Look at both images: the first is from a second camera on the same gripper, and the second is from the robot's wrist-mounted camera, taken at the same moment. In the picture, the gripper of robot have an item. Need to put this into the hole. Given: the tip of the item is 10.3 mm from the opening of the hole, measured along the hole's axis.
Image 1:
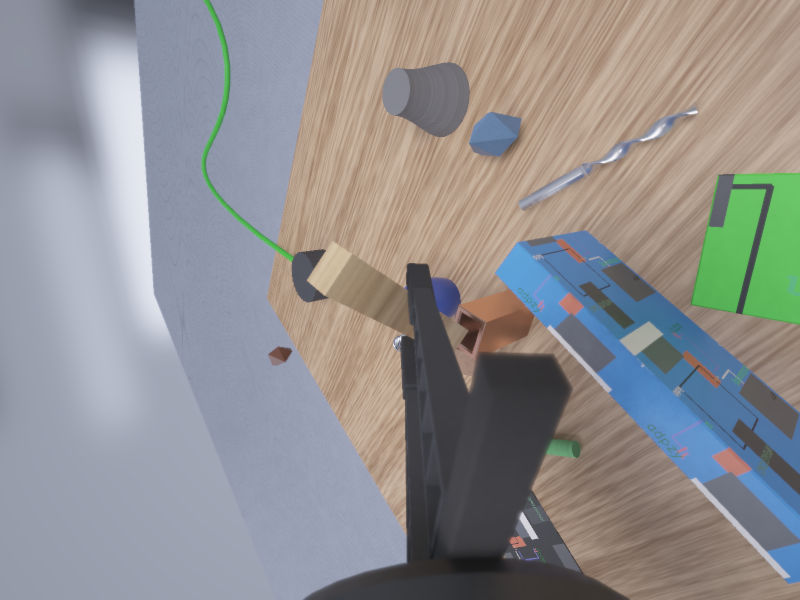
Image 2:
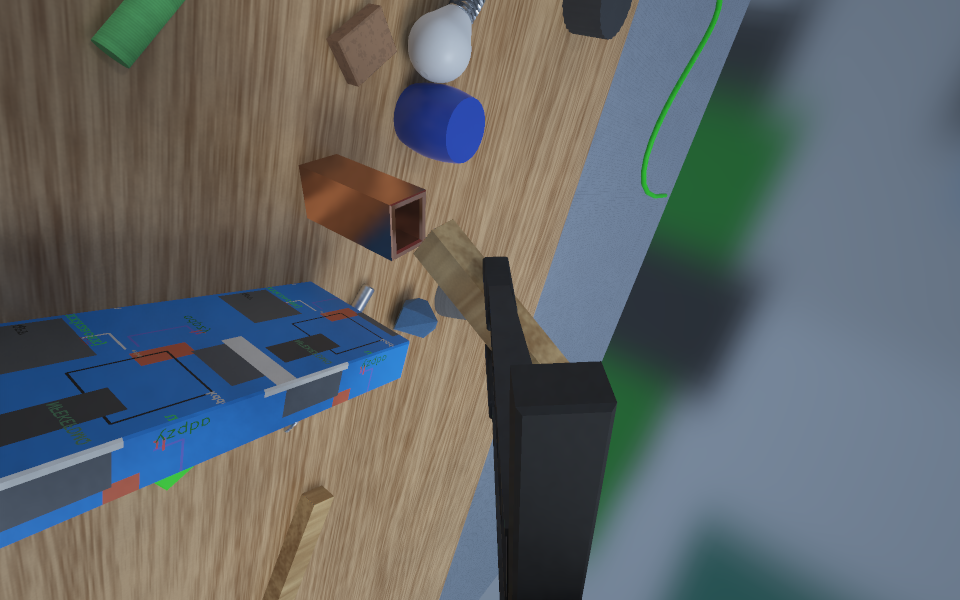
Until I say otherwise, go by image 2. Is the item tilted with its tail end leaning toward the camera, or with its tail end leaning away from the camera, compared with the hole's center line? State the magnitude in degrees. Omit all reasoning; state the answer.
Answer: 22° away
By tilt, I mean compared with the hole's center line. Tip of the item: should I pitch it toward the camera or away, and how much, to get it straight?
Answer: Away, 22°
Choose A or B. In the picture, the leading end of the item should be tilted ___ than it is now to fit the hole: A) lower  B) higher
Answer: A
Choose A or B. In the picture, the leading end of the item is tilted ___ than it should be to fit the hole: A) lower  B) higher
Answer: B
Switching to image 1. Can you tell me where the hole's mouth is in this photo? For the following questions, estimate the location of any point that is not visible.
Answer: (466, 332)
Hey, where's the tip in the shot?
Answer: (451, 338)
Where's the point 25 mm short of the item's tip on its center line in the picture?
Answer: (424, 322)
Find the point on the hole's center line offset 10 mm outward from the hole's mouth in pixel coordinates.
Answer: (451, 337)
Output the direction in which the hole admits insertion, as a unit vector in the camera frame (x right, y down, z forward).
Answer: [0.75, -0.19, 0.63]
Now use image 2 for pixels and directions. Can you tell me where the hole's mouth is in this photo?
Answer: (409, 225)
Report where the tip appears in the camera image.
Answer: (432, 236)
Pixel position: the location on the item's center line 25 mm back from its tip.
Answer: (480, 295)
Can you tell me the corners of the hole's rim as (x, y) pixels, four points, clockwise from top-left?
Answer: (396, 210), (421, 199), (421, 239), (398, 251)
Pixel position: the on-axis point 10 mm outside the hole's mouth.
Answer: (431, 236)
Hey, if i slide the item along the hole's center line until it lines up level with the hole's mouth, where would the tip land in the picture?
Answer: (409, 225)
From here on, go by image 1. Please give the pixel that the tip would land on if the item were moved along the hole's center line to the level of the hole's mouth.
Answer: (466, 332)
